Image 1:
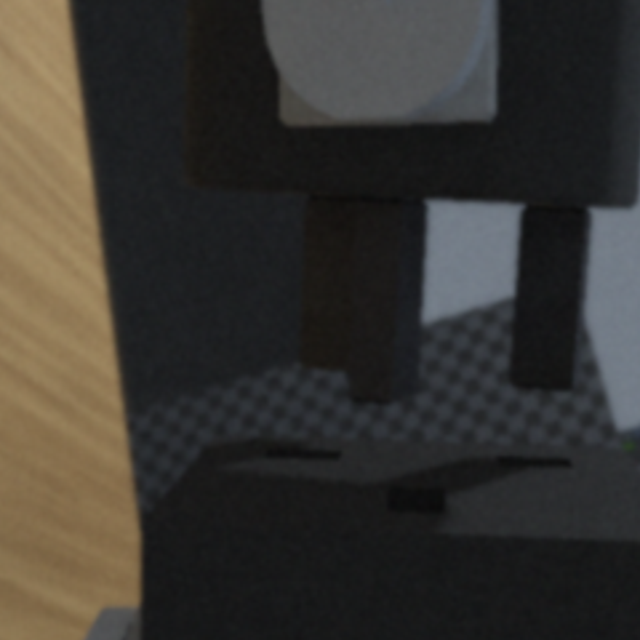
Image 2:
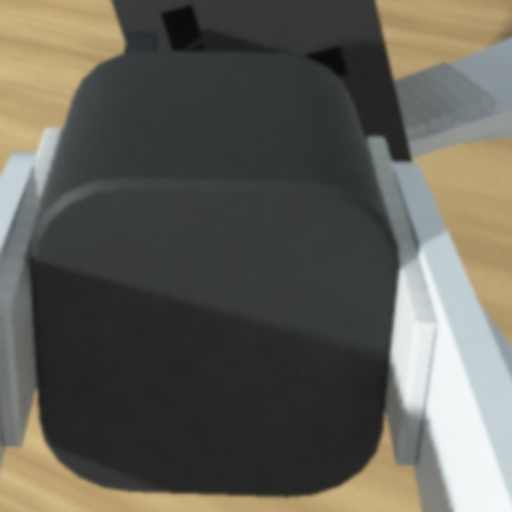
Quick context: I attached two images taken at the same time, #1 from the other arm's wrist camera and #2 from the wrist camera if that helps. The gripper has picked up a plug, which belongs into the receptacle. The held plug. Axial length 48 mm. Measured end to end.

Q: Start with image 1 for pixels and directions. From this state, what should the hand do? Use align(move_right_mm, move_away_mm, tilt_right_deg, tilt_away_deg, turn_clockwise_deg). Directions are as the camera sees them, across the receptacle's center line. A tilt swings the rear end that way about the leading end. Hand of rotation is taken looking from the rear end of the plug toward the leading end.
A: align(1.1, -9.0, -1, -1, -16)
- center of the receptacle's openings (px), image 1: (417, 479)
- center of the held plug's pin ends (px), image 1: (408, 389)
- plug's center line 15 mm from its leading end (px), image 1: (417, 228)
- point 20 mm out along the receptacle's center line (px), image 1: (425, 251)
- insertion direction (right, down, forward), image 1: [-0.03, 0.98, 0.18]
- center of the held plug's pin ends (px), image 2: (209, 122)
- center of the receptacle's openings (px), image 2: (265, 80)
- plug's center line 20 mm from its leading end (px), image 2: (210, 197)
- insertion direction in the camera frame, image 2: [0.03, -0.38, 0.92]
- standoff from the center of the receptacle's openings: 6.7 mm
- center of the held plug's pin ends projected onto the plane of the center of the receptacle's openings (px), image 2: (208, 101)
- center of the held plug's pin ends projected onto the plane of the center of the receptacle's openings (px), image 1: (406, 458)
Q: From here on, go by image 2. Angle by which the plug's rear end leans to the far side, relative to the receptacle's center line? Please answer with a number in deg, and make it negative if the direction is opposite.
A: -1
